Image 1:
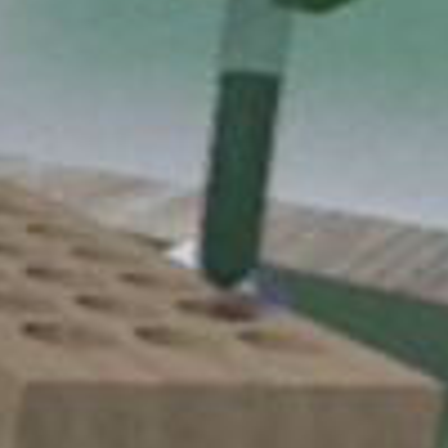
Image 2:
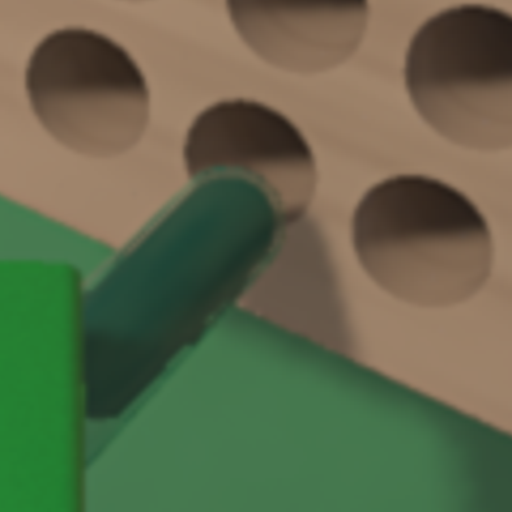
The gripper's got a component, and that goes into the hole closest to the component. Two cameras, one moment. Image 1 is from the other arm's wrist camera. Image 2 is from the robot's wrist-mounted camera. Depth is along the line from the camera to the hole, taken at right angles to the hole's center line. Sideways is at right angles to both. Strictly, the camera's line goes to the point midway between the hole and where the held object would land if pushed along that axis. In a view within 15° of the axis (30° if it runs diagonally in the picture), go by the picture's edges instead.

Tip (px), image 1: (223, 290)
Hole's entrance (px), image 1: (217, 311)
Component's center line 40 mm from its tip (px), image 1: (253, 59)
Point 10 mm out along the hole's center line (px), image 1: (228, 254)
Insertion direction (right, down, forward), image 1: [-0.19, 0.97, 0.16]
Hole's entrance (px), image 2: (249, 165)
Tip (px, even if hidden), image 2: (250, 201)
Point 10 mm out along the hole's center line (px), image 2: (207, 208)
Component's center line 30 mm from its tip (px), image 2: (123, 332)
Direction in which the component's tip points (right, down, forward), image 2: [0.50, -0.48, 0.72]
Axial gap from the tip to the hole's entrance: 3 mm
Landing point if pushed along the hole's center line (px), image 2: (262, 188)
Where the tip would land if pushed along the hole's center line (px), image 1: (220, 308)
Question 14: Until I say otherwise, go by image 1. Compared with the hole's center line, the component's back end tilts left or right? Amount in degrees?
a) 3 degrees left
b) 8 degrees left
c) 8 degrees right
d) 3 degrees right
a
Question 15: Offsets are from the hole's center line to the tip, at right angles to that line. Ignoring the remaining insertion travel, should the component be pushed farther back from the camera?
No.
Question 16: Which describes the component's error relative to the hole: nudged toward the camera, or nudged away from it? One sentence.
It's nudged away from the camera.
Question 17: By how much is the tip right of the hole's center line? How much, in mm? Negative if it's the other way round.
0
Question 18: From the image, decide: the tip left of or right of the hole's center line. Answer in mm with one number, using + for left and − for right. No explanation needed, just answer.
0
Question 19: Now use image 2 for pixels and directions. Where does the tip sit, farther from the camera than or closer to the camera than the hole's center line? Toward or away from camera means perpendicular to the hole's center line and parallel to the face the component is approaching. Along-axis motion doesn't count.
Farther
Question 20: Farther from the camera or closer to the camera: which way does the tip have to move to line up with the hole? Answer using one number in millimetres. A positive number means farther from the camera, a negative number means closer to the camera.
-1
